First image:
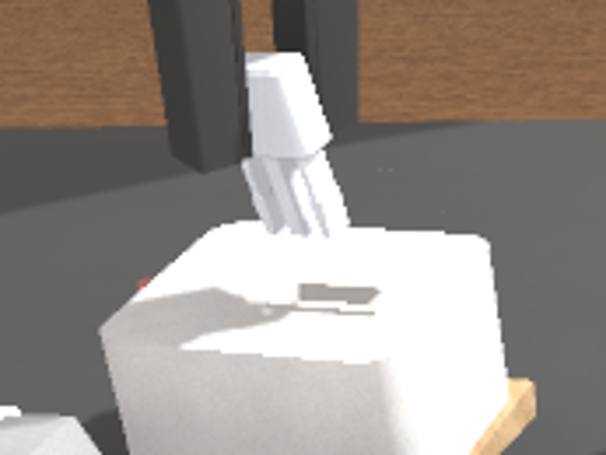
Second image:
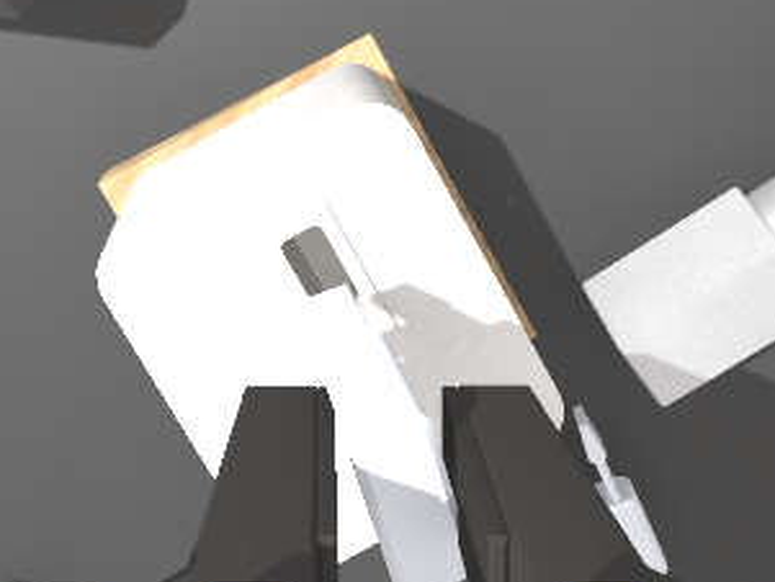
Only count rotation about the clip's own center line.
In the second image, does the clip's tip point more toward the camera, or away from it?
away

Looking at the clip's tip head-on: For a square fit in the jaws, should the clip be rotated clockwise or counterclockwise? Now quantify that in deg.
counterclockwise, 16.6 deg

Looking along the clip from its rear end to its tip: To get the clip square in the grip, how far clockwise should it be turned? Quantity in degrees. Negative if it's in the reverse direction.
+16.6

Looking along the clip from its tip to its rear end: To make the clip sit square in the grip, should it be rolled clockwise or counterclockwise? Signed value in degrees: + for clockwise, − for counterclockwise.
-16.6
